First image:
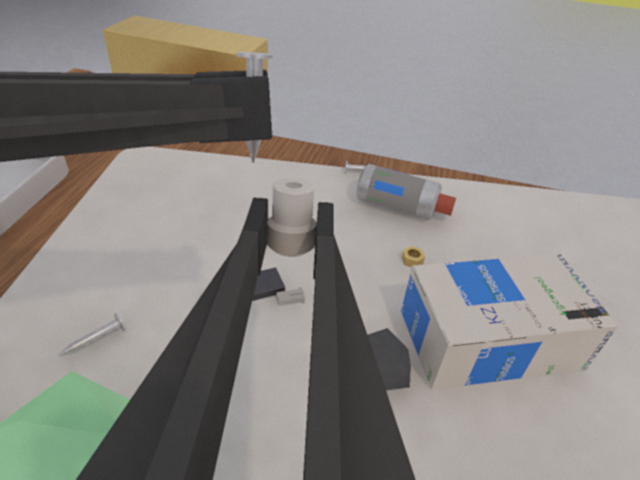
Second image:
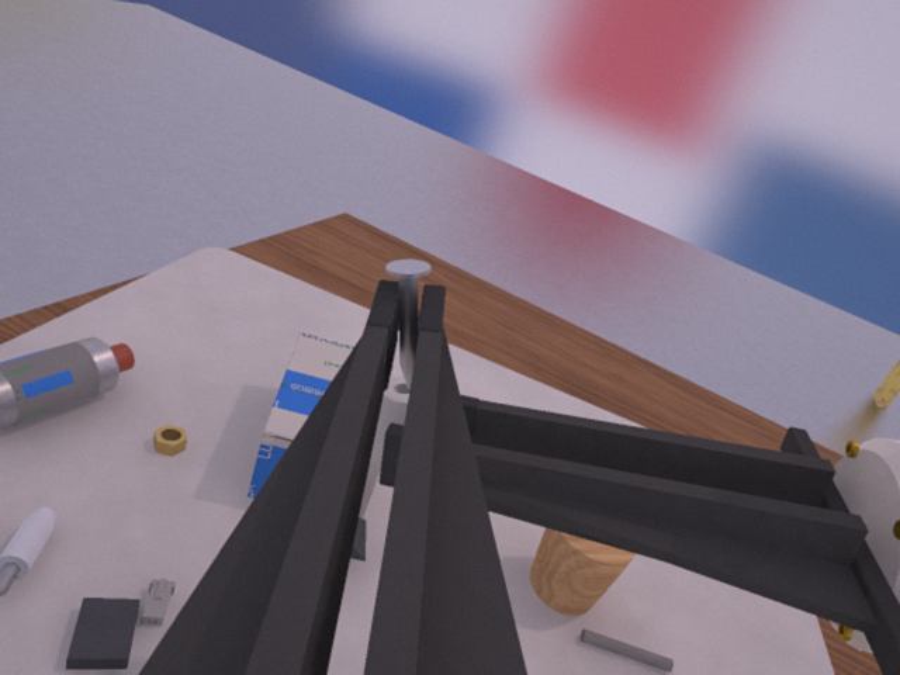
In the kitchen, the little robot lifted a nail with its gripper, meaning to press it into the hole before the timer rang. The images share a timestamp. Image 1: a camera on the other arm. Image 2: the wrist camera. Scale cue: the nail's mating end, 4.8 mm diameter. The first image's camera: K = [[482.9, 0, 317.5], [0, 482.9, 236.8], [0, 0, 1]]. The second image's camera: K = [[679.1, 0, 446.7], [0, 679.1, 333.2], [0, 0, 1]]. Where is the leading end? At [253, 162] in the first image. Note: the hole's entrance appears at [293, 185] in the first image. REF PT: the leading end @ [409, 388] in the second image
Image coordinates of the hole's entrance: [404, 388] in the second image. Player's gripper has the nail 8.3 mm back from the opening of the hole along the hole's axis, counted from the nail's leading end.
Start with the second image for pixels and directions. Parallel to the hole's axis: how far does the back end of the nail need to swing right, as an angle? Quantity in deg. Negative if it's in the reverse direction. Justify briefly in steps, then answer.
Leading end at [409, 388]
30 mm back along its center line: [408, 277]
If it were straight, that would be at [418, 278]
The difference has a component of 9.7 px left
At about 4.22 px/mm, that's 9.7 / 4.22 = 2.3 mm
Its back end leans asin(2.3 / 30) = 4° that way, so its leading end points right
Final answer: 4
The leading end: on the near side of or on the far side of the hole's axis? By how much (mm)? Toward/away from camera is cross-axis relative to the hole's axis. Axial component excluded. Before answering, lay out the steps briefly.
The second image: leading end at [409, 388], hole at [404, 388]
The first image: leading end at [253, 162], hole at [293, 185]
Let g be the gap along the axis, d the offset away from the second image's camera, and s the offset to the right in the second image
s ≈ 1.3 mm
In the second image it looks 0.3 mm out along the axis: 0.86 g + 0.51 d = 0.3
In the first image it looks -13.3 mm across the axis (right is positive): 0.99 d + 0.15 s = -13.3
Solving: g = 8.4 mm, d = -13.6 mm
Final answer: Near side, 13.6 mm
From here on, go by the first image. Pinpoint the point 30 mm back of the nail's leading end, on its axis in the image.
[254, 63]
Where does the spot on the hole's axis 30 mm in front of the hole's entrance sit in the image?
[297, 93]
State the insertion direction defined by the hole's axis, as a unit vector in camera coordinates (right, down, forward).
[-0.06, 0.88, 0.46]
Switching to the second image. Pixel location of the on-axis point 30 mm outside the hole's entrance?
[411, 289]
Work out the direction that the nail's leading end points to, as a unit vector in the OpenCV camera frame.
[-0.02, 0.91, 0.42]
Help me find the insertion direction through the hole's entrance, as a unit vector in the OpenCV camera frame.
[-0.09, 0.90, 0.43]
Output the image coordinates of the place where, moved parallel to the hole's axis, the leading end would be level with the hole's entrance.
[406, 415]
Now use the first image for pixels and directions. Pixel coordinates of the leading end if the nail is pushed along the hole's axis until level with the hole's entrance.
[253, 186]
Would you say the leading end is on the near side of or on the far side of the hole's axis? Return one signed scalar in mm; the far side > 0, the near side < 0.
-2.7
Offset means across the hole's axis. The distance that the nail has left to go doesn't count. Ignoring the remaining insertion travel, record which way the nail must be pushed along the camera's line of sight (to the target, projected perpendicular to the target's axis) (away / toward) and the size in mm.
Away, 2.7 mm
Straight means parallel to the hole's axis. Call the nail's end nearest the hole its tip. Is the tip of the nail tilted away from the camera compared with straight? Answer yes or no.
no
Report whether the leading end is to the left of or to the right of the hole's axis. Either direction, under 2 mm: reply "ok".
Left
